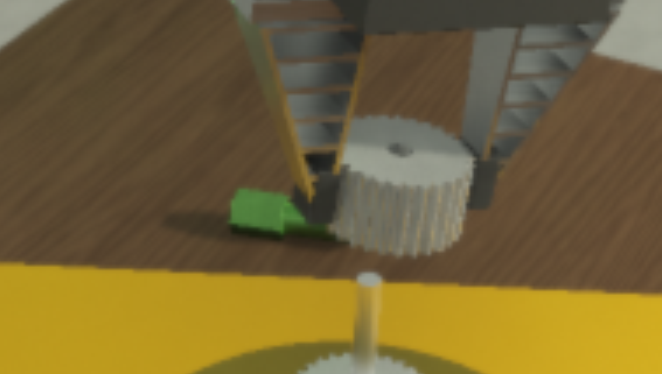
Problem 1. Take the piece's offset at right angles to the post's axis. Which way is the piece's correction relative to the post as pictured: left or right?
Left
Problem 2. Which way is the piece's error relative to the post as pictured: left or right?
Right
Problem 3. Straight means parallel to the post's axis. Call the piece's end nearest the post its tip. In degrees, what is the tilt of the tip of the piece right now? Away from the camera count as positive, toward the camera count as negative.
-3°
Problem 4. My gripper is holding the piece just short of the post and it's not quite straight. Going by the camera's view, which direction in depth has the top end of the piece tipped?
Away from the camera
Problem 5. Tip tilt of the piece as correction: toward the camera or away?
As correction, the tip should be tilted 3° away from the camera.
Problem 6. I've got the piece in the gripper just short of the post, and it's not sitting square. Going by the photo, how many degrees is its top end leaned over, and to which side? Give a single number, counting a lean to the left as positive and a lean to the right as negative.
-6°
